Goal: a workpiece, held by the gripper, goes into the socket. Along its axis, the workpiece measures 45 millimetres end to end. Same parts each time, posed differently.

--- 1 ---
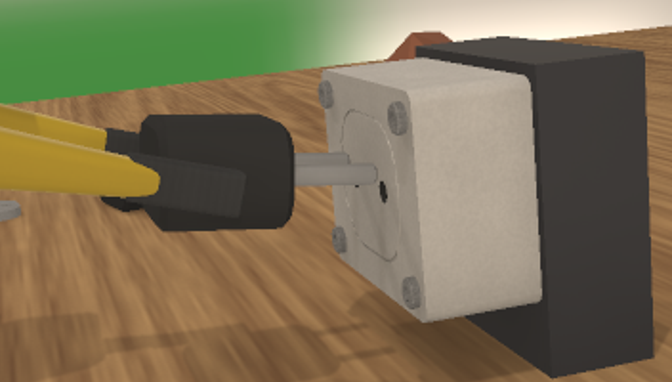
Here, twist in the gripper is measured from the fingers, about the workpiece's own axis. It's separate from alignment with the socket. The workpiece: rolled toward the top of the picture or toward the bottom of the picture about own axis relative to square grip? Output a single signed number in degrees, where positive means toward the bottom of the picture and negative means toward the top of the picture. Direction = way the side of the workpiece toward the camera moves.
0

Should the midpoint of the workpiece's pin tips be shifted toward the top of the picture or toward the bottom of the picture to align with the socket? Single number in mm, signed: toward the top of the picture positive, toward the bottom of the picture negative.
-3.8

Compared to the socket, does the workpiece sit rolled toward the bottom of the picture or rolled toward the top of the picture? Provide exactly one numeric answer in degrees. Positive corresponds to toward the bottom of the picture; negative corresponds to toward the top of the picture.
-1

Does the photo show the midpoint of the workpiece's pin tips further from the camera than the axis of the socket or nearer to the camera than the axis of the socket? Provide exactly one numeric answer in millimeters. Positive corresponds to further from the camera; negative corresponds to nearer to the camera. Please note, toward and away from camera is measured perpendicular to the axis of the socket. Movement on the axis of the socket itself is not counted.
-1.0

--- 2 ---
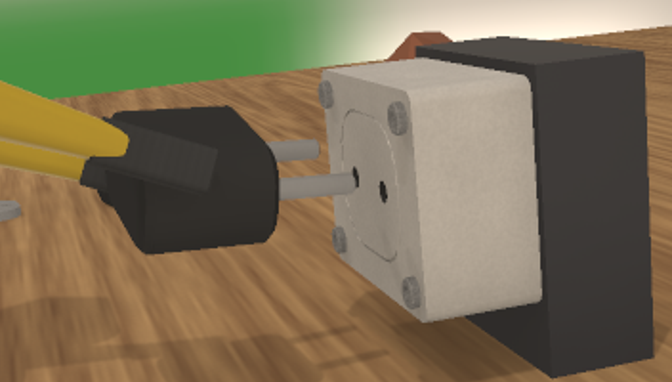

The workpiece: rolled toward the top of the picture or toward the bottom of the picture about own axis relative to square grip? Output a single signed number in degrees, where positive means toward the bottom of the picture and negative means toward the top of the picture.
29

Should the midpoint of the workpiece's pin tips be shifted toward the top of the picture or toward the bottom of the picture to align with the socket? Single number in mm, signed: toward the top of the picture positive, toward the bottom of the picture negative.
-5.1

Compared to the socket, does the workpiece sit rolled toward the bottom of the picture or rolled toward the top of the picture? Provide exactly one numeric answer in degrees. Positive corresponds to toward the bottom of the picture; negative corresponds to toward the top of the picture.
14

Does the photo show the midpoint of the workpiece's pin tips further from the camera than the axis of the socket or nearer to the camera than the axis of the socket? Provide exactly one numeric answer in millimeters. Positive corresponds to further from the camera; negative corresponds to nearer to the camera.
-1.9

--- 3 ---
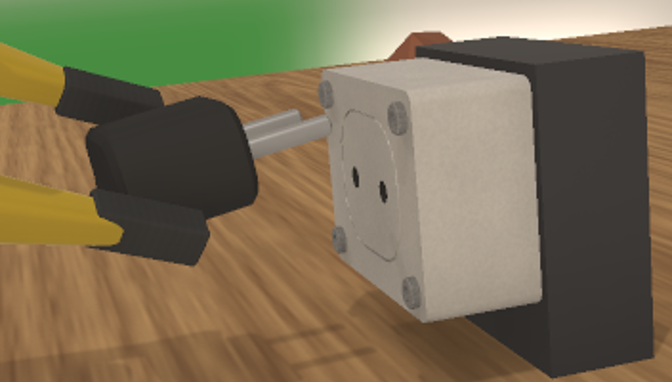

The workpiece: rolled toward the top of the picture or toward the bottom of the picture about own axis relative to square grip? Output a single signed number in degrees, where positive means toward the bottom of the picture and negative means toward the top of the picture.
-26

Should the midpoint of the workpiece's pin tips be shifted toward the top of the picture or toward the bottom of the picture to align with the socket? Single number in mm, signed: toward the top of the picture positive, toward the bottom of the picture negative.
-14.9

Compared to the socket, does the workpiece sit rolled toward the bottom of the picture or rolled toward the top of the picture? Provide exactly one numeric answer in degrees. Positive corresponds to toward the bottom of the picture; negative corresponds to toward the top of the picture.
-2

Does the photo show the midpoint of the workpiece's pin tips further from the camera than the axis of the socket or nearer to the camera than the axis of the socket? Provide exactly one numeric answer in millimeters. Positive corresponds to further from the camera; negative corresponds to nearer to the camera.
-3.2
